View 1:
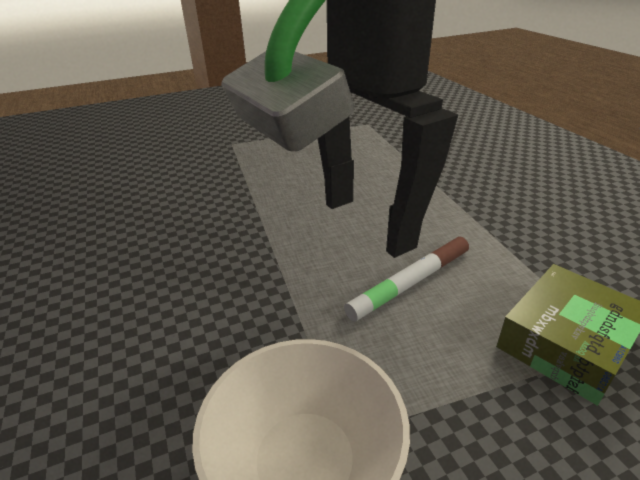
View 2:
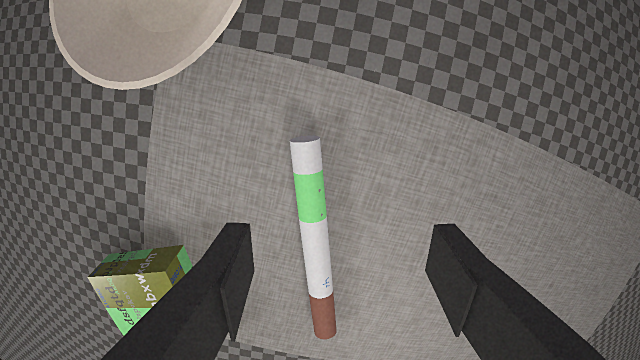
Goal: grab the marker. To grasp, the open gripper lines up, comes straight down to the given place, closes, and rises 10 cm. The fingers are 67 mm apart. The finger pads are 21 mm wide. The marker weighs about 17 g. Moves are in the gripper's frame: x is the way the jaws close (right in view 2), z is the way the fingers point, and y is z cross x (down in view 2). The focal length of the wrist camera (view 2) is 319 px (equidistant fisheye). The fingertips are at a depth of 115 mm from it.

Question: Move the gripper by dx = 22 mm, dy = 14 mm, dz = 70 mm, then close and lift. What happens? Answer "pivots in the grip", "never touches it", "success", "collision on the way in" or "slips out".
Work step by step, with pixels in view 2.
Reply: Open fingertips: (314, 205) and (424, 206)
Their height above the table: 2 mm
Way in: a finger hits the marker at (313, 231).
Answer: collision on the way in

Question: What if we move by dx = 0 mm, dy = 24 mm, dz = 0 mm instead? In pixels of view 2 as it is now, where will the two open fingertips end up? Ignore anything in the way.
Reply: (257, 296) and (418, 295)

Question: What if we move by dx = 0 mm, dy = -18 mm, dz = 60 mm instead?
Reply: (271, 157) and (398, 159)

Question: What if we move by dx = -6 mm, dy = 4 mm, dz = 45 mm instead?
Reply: (256, 207) and (389, 209)

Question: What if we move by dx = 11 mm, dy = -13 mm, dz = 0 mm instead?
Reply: (281, 218) and (461, 218)
